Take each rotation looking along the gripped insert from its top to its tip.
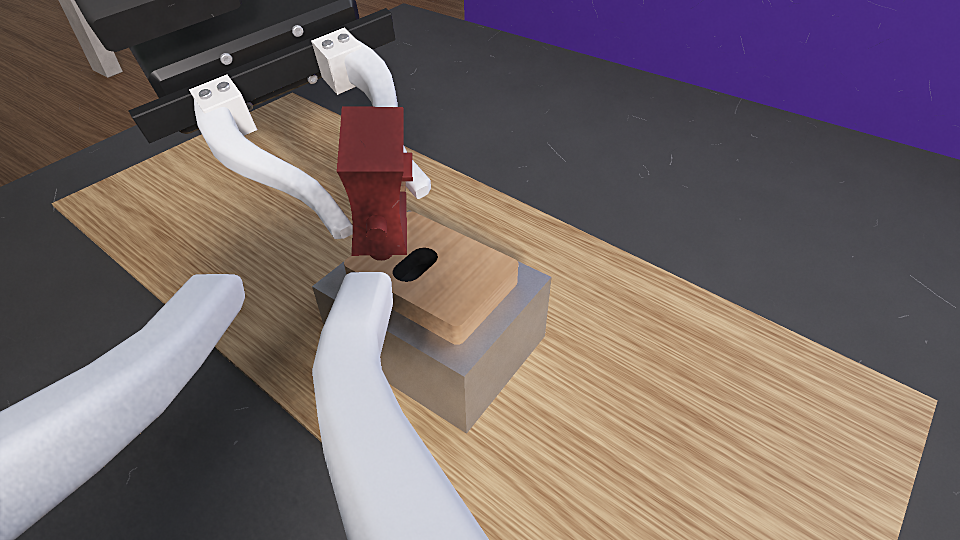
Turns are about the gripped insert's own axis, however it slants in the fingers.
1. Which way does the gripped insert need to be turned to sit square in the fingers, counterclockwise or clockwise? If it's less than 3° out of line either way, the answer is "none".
counterclockwise

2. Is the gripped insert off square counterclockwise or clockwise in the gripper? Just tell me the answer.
clockwise
